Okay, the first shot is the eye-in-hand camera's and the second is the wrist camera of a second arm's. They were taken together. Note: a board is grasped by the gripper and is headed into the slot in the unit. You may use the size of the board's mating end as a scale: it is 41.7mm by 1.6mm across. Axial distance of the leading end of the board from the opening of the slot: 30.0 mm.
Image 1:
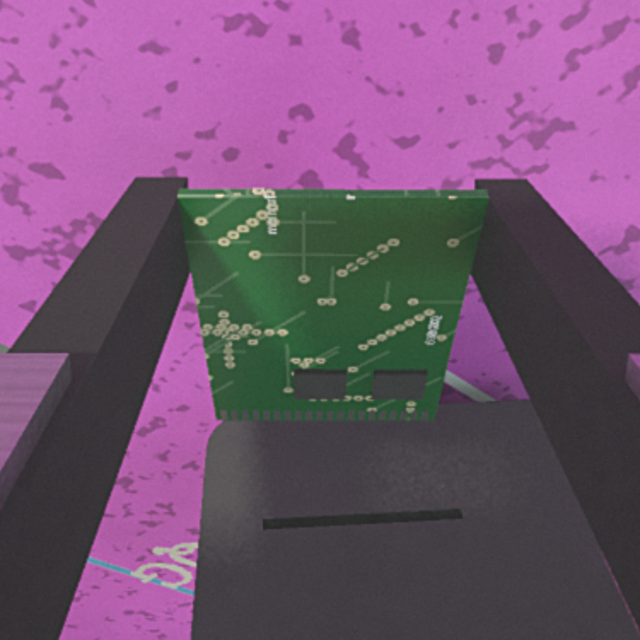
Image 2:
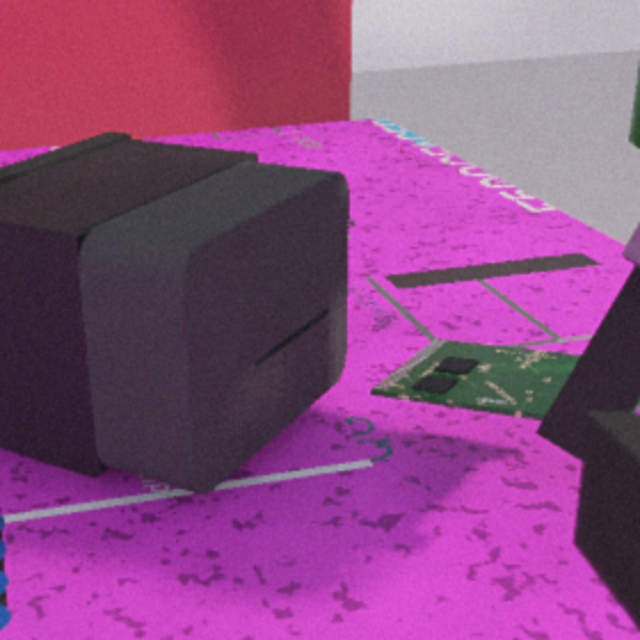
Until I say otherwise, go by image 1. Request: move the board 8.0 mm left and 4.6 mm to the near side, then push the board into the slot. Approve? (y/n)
No. That move goes the wrong way. Tilt the board's back end 5° to the far side, pivoting on its leading end. Turn it 2° counterclockwise, as seen from its back end. Shift the board 8.0 mm right and 4.6 mm to the near side. Then slide it straight in.
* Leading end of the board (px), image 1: (325, 417)
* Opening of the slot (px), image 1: (362, 518)
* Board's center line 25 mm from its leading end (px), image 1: (327, 345)
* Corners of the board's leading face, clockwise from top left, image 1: (218, 413), (431, 413), (432, 421), (217, 421)
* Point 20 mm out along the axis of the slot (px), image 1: (365, 469)
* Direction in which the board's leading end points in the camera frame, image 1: [-0.01, 0.74, 0.67]
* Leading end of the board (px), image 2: (404, 365)
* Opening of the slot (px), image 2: (293, 336)
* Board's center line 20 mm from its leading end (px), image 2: (475, 374)
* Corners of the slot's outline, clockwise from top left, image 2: (254, 361), (328, 307), (328, 314), (254, 368)
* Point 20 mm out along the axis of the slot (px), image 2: (359, 350)
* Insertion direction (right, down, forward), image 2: [-0.84, -0.20, 0.50]
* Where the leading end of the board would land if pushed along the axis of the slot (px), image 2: (306, 344)
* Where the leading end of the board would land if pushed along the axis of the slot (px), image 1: (326, 495)

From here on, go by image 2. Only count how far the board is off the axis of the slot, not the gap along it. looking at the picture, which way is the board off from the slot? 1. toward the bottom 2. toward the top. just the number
1

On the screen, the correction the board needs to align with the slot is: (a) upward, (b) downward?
(a) upward
